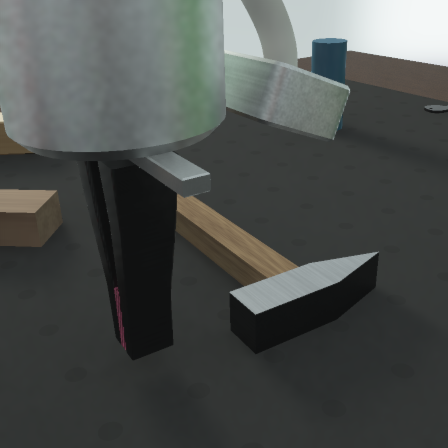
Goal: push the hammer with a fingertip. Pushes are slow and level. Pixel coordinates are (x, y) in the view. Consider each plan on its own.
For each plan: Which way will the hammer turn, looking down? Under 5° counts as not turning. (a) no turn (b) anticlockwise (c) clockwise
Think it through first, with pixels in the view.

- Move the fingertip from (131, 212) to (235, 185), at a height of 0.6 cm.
Center of mass: (287, 290)
Looking along the push, its line passes 14.0 cm left of the center of mass.
Pushing on the left turns it clockwise.
Answer: c

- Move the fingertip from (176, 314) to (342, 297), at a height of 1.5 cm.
Center of mass: (287, 290)
Looking along the push, its line passes 1.8 cm right of the center of mass.
Pushing on the right turns it counterclockwise.
Answer: b

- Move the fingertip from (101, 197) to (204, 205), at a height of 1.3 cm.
Center of mass: (287, 290)
Looking along the push, its line passes 8.5 cm left of the center of mass.
Pushing on the left turns it clockwise.
Answer: c
